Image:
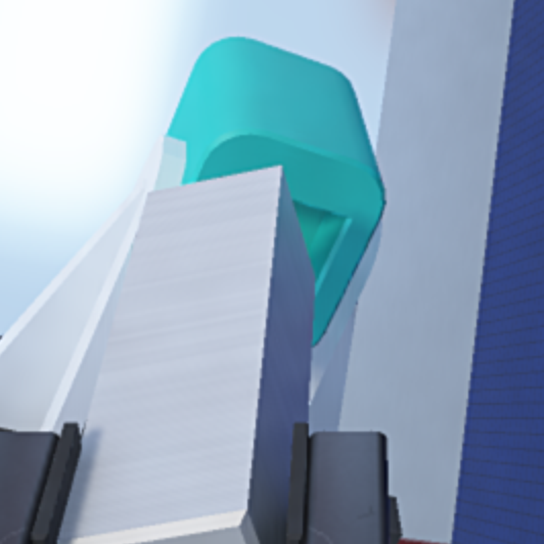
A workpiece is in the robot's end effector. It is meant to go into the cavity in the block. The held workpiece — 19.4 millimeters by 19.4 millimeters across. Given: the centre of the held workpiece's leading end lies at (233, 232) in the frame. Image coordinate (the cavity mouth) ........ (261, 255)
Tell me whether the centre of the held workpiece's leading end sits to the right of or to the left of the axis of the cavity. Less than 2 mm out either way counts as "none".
Left
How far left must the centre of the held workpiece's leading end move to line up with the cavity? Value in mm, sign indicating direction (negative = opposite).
-3.7
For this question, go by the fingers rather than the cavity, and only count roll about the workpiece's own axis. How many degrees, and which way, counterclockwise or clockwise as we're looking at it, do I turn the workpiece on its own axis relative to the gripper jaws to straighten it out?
13 degrees clockwise
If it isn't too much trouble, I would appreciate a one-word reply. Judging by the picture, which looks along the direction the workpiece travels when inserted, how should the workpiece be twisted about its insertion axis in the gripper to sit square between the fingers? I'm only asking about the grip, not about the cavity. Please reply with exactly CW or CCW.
CW
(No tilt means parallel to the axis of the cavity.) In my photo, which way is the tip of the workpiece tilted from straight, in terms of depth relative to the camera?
Toward the camera
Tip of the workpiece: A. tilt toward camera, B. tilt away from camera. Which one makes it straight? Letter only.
B
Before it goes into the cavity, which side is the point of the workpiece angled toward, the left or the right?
It's angled toward the right.
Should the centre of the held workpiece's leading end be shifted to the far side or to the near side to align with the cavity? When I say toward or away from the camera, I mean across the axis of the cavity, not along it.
Far side
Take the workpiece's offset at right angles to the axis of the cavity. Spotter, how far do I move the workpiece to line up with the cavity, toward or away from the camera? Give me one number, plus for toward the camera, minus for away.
-11.9 mm
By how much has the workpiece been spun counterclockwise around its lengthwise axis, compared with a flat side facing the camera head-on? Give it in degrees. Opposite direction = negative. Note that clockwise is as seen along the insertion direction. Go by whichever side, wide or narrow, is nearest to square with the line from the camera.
23
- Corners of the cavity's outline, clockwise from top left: (223, 180), (347, 220), (297, 325), (176, 290)
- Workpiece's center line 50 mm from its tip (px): (196, 476)
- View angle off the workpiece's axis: 33°
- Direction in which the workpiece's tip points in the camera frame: [0.00, -0.50, 0.87]
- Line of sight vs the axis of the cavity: 31°
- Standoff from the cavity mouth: 12.5 mm
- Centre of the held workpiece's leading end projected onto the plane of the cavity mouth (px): (229, 191)
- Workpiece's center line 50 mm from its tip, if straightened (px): (254, 459)
